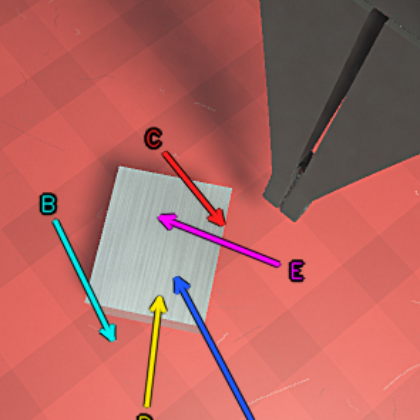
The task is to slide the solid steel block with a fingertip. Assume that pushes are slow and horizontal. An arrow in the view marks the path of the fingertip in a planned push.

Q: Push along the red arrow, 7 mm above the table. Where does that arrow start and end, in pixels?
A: From (165, 153) to (221, 223)

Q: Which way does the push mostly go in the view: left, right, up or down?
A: down

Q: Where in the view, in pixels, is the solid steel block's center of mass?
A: (162, 254)

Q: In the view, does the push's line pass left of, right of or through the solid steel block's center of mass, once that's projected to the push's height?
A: Right of it

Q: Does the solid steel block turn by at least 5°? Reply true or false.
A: true
